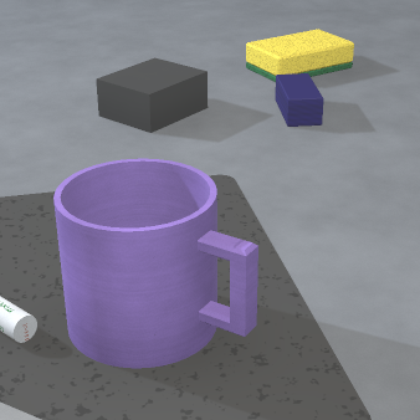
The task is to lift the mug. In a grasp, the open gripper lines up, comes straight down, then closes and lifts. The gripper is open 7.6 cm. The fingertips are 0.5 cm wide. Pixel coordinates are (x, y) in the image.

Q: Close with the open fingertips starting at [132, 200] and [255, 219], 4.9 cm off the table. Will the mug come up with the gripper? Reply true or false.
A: false
